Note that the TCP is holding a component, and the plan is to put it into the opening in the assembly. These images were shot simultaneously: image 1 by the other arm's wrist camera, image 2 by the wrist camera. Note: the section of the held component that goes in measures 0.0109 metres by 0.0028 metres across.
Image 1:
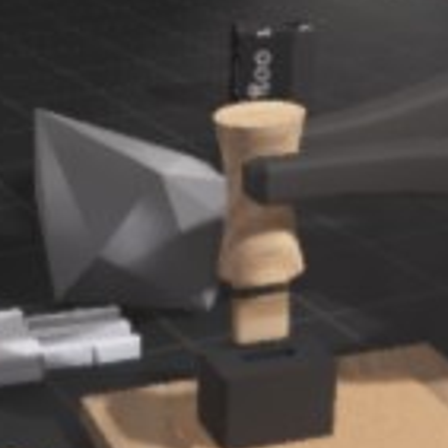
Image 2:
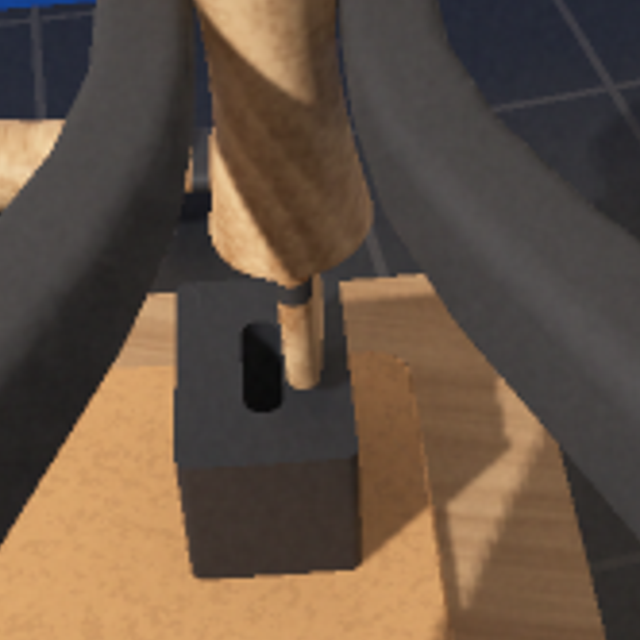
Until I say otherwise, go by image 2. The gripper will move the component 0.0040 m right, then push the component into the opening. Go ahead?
No. That move goes the wrong way. Swing the component's top 2° right and 3° towards the camera, pivoting on its lower end. Roll it 6° counterclockwise, as seen from its top. Move the component 0.0040 m left. Then guide it straight in.
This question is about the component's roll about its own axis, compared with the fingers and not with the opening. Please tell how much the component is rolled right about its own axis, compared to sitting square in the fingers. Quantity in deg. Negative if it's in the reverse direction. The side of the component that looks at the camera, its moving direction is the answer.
-6
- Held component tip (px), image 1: [260, 337]
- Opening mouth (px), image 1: [267, 354]
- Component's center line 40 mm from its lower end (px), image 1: [259, 140]
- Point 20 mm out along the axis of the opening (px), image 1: [271, 257]
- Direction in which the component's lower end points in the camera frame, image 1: [0.06, 0.89, 0.46]
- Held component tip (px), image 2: [306, 348]
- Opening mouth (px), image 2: [261, 366]
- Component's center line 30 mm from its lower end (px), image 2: [272, 58]
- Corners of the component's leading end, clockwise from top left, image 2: [294, 311], [324, 310], [319, 388], [287, 389]
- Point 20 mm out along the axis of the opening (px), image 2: [245, 192]
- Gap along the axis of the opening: 0.0019 m
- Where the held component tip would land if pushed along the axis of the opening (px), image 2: [307, 363]
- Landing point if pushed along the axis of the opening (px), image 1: [259, 346]
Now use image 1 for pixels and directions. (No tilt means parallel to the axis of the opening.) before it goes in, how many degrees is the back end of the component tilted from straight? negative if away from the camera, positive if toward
+3°
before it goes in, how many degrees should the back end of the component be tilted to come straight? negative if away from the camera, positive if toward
-3°
